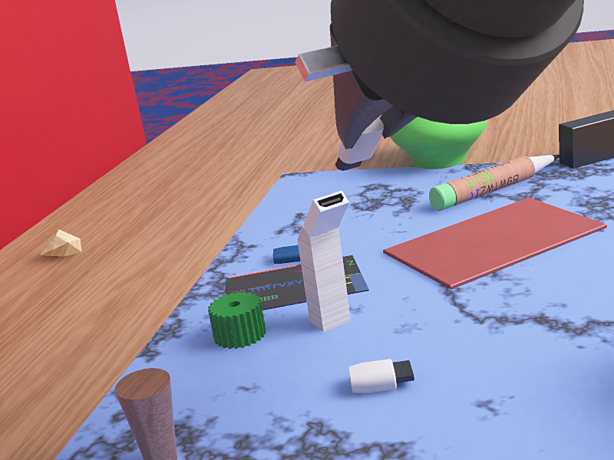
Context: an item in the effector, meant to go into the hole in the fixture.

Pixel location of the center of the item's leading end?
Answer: (349, 165)
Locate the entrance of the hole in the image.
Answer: (331, 200)
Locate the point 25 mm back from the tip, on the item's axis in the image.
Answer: (364, 132)
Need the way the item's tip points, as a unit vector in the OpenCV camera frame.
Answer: [-0.25, 0.55, 0.80]
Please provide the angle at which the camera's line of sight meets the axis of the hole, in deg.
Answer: 37.7°
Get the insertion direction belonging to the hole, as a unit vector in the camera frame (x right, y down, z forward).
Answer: [-0.21, 0.54, 0.82]
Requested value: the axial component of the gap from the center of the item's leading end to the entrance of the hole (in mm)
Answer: 30.8 mm
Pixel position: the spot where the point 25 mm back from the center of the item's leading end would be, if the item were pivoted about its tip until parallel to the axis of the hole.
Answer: (362, 132)
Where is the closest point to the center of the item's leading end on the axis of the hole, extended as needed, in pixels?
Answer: (346, 164)
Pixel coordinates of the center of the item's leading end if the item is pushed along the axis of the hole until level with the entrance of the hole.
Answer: (334, 201)
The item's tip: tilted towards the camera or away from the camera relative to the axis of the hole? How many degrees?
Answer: towards, 1.8°
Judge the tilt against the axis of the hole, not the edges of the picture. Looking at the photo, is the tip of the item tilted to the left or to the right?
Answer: To the left.
